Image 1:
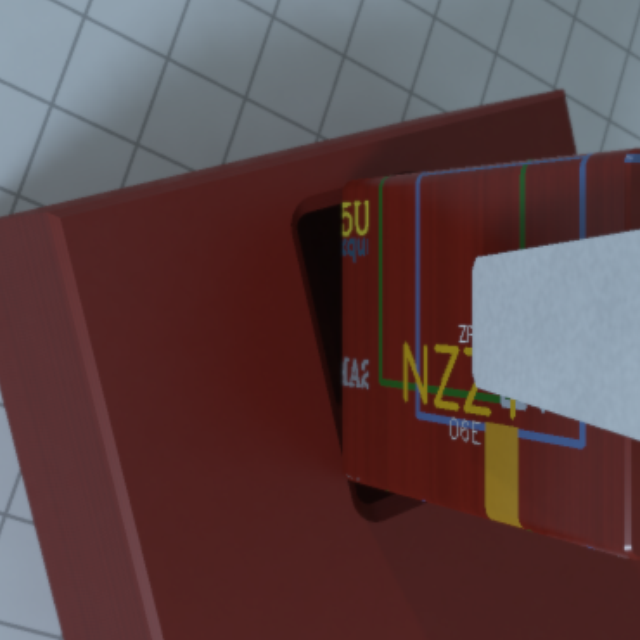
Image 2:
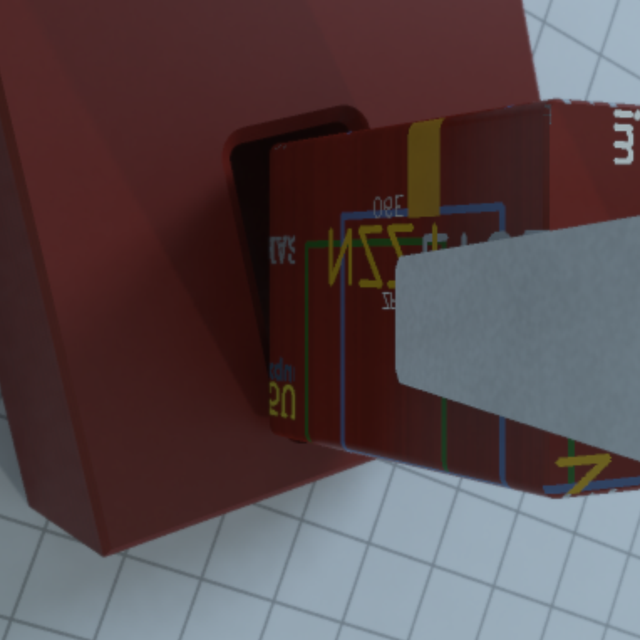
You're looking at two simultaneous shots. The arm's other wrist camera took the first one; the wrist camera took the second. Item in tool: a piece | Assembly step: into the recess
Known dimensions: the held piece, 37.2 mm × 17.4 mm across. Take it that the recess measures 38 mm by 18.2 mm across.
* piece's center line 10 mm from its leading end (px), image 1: x=444, y=332
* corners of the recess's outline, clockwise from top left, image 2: x=233, y=145, x=354, y=117, x=409, y=392, x=294, y=432
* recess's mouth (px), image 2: x=324, y=273
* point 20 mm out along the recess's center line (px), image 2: x=406, y=278
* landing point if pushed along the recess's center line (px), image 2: x=322, y=288
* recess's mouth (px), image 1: x=394, y=344

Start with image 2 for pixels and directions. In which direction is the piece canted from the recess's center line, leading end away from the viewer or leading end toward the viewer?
toward

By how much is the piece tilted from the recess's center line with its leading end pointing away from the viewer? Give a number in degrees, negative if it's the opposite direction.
-3

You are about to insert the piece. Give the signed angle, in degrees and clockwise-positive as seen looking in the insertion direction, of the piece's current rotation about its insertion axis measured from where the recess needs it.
+14°

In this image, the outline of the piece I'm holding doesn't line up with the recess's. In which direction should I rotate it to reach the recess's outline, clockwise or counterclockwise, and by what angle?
Counterclockwise, 14°.

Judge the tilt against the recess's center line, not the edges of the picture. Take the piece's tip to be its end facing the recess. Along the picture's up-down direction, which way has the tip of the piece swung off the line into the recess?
Downward

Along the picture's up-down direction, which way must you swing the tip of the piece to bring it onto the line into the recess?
Upward
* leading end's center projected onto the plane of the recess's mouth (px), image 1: x=396, y=328
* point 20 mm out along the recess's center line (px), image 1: x=493, y=349
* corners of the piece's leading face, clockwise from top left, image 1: x=343, y=183, x=455, y=187, x=455, y=467, x=343, y=477
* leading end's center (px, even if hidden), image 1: x=400, y=328
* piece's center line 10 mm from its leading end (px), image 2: x=368, y=290

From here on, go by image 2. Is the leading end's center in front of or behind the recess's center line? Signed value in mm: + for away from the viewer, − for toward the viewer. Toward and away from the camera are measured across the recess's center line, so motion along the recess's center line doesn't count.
0
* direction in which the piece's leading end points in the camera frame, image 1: [-0.47, 0.00, 0.88]
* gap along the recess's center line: 1 mm
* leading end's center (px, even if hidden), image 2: x=326, y=289

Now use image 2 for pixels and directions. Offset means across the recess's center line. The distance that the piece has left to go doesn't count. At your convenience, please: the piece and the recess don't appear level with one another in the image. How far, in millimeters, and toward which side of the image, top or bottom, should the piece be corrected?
Toward the top, 2 mm

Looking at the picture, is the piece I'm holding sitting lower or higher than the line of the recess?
lower
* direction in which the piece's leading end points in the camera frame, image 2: [-0.47, 0.00, 0.88]

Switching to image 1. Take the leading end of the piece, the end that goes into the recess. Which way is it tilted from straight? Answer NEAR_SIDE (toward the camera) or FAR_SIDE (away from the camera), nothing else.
FAR_SIDE

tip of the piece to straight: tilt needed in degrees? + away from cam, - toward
-3°
